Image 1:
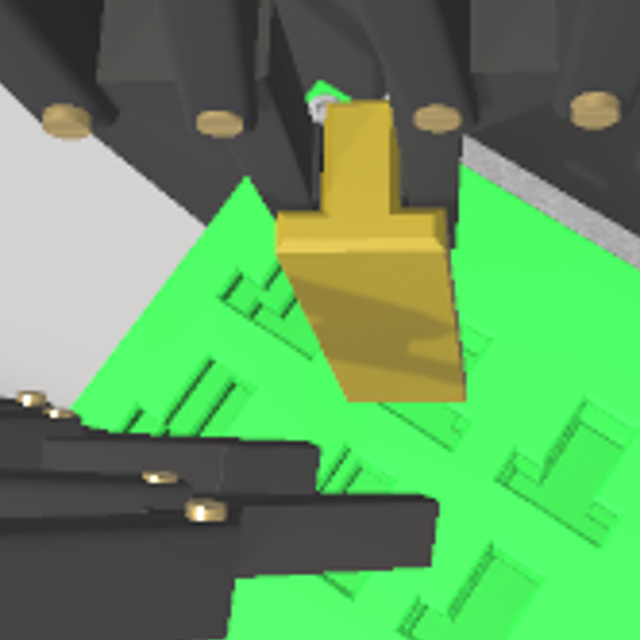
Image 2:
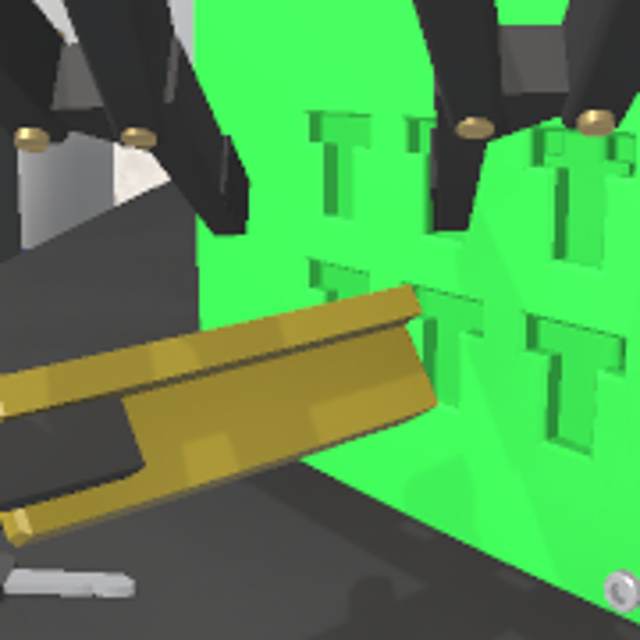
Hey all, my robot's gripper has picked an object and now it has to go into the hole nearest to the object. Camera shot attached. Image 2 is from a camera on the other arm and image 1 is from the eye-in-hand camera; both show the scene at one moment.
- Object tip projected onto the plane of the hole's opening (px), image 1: [412, 363]
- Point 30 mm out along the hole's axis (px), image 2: [300, 382]
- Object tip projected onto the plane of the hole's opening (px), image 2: [453, 347]
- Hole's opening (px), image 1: [435, 368]
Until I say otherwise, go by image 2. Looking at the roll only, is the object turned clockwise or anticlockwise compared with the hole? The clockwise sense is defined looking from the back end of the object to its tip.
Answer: Anticlockwise
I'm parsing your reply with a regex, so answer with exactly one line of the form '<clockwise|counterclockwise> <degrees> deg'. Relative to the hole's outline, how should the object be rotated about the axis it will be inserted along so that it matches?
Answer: clockwise 34 deg
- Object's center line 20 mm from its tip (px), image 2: [310, 386]
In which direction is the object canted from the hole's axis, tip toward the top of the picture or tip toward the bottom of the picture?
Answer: Up
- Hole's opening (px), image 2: [438, 350]
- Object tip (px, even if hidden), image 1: [407, 347]
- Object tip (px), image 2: [405, 358]
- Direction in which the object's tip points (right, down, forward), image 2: [0.75, -0.15, 0.65]
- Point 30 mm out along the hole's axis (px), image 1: [424, 323]
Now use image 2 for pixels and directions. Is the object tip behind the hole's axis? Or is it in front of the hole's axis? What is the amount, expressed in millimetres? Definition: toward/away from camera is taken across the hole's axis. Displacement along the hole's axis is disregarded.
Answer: In front, 4.2 mm
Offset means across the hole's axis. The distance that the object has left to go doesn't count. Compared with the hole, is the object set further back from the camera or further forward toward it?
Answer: Further forward
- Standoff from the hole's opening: 11.1 mm
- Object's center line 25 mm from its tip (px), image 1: [395, 300]
